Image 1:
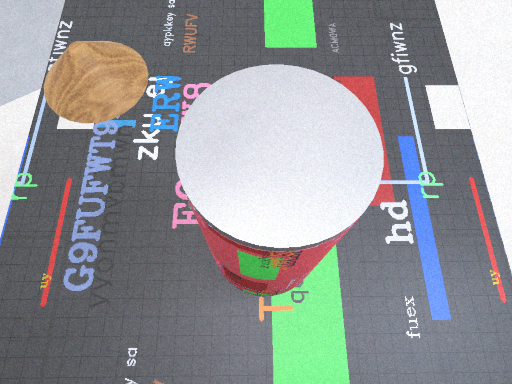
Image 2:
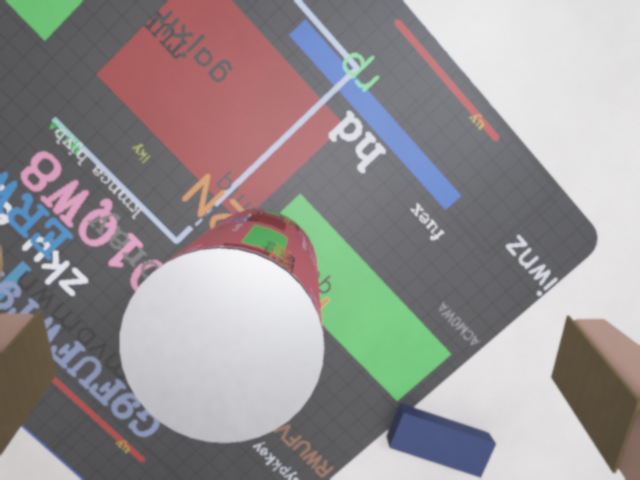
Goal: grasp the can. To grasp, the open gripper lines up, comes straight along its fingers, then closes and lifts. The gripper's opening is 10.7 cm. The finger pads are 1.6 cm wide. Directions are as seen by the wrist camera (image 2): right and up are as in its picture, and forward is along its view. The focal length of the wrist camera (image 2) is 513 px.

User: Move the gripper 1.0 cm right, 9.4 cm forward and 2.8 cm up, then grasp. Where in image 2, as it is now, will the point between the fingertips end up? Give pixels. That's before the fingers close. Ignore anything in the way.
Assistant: [337, 226]

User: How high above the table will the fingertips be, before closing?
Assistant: 8.1 cm

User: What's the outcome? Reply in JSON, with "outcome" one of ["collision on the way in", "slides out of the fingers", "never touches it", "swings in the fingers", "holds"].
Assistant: {"outcome": "collision on the way in"}

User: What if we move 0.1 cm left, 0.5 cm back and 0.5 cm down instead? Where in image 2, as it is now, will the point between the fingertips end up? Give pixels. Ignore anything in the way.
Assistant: [302, 374]

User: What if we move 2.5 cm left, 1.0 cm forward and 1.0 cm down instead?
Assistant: [200, 380]

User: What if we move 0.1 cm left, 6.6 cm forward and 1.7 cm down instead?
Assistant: [307, 355]

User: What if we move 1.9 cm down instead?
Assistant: [306, 434]

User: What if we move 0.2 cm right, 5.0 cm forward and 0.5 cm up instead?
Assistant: [317, 296]

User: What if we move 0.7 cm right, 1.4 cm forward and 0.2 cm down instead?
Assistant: [339, 339]

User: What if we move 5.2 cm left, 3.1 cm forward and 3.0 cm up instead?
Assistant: [120, 211]
